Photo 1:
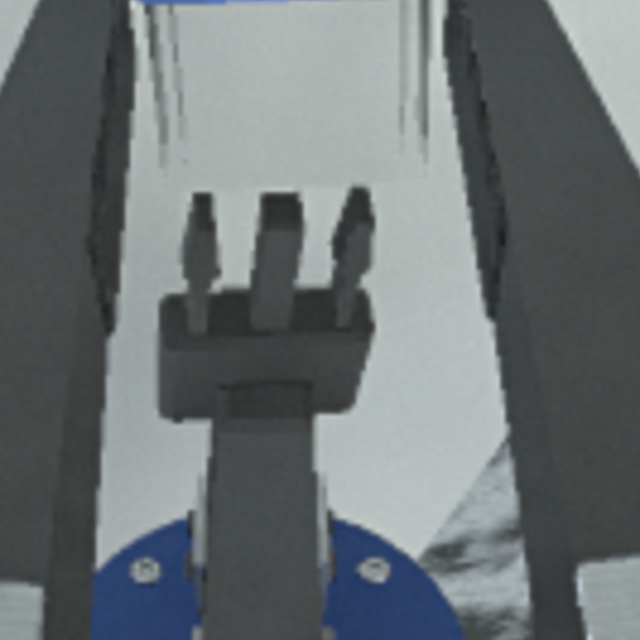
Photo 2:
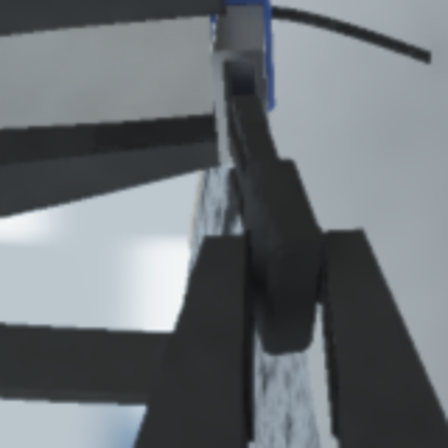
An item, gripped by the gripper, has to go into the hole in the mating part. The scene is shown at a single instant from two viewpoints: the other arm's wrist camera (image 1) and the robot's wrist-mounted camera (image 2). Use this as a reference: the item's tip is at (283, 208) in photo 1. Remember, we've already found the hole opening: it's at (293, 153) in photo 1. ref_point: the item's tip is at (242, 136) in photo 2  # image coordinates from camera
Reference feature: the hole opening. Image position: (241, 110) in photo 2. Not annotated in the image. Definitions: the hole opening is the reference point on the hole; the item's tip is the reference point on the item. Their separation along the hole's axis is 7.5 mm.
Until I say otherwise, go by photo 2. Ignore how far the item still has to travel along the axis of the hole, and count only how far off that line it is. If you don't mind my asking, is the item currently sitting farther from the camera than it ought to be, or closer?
farther

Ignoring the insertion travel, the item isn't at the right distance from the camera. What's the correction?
Bring it closer to the camera.

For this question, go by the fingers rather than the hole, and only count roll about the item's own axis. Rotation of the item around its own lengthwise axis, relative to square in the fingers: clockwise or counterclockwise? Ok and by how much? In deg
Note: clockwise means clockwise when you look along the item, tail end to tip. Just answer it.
6 deg clockwise

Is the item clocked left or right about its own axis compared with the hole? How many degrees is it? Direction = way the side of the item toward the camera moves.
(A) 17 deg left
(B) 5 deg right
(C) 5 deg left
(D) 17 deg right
B

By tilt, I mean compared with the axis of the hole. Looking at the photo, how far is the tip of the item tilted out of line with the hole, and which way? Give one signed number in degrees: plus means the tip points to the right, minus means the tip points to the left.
-11°

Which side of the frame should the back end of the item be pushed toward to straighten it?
Left

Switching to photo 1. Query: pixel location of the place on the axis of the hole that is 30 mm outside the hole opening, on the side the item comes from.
(301, 354)

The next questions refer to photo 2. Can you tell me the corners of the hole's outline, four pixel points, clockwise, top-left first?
(221, 60), (254, 58), (259, 156), (229, 158)

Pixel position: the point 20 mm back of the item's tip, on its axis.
(265, 211)

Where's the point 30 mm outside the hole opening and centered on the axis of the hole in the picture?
(237, 206)

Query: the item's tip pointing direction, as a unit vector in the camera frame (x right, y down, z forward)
[-0.21, -0.54, 0.82]

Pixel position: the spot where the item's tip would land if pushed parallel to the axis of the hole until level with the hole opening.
(243, 115)

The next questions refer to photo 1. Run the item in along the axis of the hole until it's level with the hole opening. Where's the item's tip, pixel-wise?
(281, 151)

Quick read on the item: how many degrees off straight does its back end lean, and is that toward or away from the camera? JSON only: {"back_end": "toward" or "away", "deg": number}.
{"back_end": "away", "deg": 11}

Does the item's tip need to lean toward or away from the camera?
It needs to lean away from the camera.

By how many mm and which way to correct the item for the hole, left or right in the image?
1.2 mm right
